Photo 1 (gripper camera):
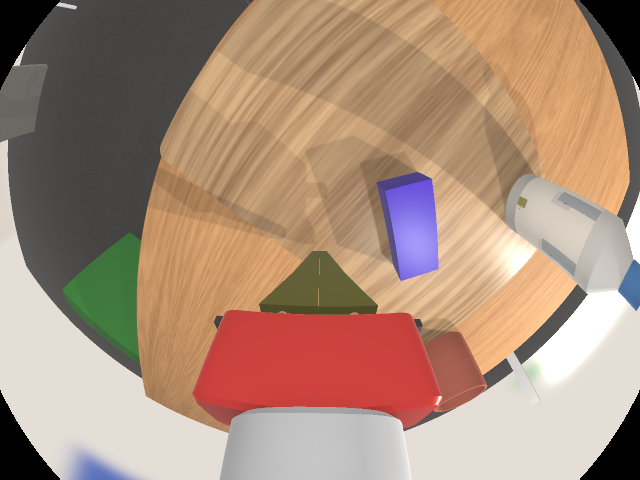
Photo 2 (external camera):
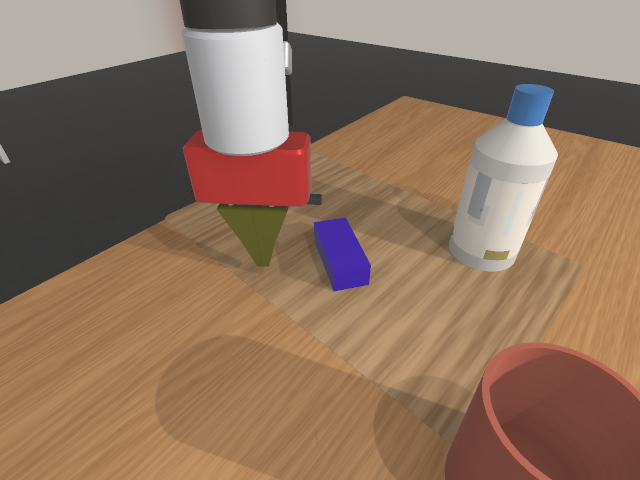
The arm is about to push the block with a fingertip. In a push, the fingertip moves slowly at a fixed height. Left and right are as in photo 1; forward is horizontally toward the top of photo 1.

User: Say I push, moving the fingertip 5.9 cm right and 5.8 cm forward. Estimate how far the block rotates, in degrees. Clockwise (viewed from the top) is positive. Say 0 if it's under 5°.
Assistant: 27

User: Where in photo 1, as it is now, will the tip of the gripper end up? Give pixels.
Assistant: (401, 186)

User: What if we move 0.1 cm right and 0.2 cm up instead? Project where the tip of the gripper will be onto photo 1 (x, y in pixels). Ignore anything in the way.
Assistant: (320, 257)
